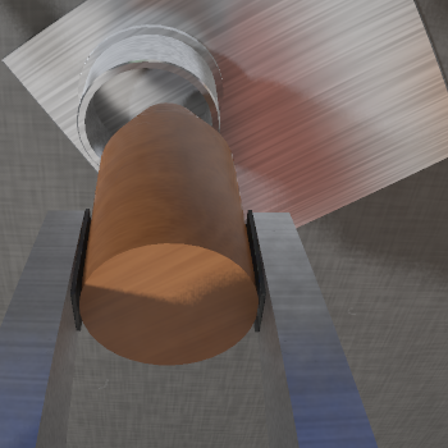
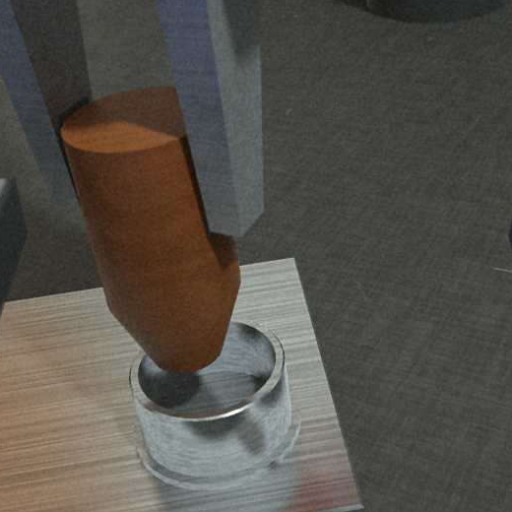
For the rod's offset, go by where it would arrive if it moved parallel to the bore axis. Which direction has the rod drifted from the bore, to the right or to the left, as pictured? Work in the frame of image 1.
It has drifted to the right.
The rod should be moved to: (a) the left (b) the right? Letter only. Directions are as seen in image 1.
a
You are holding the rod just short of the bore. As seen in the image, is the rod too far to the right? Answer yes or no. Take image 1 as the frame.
Yes
